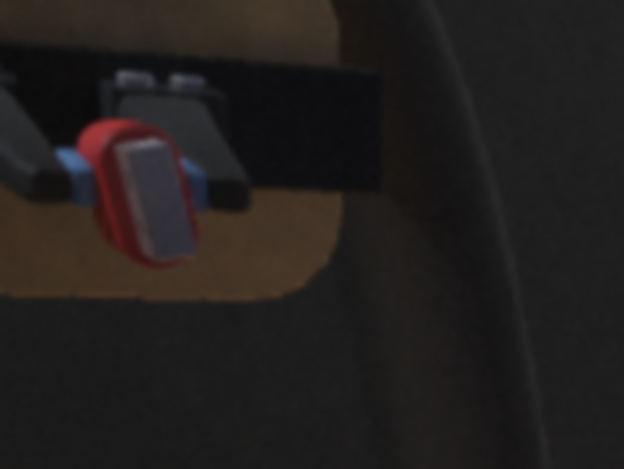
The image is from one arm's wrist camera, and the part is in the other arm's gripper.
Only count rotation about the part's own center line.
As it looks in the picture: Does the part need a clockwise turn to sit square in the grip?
Yes
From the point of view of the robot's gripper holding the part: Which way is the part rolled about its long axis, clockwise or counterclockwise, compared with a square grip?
Clockwise
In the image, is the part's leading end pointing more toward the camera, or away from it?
Toward
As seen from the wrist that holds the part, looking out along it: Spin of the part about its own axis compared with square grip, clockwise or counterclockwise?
Clockwise
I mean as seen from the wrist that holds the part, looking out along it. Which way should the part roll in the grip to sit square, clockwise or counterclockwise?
Counterclockwise
